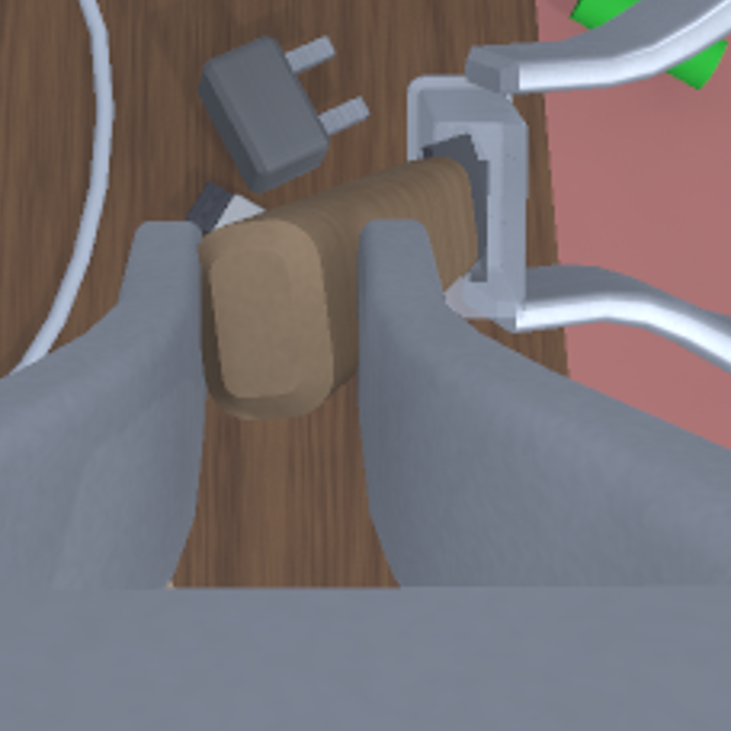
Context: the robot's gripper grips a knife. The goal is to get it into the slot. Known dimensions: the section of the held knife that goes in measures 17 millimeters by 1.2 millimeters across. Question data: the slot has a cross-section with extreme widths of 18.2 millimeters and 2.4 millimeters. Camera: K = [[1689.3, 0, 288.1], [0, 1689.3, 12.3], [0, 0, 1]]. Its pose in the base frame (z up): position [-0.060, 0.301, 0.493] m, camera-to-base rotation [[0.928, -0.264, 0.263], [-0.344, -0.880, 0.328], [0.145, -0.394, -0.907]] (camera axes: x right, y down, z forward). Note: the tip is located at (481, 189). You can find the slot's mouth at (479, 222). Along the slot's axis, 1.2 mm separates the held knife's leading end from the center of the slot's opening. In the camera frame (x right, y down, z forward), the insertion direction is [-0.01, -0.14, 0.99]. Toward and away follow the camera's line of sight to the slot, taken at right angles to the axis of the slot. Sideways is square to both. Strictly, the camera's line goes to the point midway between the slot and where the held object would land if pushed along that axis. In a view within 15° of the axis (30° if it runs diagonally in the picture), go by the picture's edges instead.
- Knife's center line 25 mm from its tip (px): (456, 204)
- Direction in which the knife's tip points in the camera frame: [0.24, 0.03, 0.97]
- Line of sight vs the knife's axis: 9 degrees
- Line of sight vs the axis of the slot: 17 degrees
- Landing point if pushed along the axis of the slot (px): (480, 187)

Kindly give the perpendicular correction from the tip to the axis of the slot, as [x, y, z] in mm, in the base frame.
[-1.2, -4.2, -2.7]

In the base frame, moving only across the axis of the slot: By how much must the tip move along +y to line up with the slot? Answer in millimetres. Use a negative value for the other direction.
-4.2

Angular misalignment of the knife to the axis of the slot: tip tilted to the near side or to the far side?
Far side

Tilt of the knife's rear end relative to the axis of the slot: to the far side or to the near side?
Near side

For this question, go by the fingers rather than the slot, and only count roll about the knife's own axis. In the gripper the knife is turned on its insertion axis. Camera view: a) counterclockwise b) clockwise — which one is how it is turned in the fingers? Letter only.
a

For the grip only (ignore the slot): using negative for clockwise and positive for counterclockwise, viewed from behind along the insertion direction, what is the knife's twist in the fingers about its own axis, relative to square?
7°

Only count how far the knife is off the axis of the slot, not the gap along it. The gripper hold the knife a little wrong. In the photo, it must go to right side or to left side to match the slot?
Left side

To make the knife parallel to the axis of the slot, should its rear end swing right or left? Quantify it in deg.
Right, 9 degrees

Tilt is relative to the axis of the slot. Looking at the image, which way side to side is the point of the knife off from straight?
Right

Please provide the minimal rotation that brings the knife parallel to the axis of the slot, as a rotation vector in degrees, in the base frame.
[12, 9, 9]

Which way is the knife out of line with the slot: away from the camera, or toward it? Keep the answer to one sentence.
It is out of line toward the camera.

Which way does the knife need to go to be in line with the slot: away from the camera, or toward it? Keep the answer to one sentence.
It needs to go away from the camera.

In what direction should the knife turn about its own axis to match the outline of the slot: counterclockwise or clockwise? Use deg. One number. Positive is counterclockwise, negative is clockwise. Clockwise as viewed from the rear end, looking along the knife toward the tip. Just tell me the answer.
-8

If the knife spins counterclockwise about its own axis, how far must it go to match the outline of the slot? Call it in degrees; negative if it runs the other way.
-8

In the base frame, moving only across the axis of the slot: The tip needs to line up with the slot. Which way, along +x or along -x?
-x

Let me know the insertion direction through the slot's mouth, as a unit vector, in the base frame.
[0.29, 0.45, -0.84]
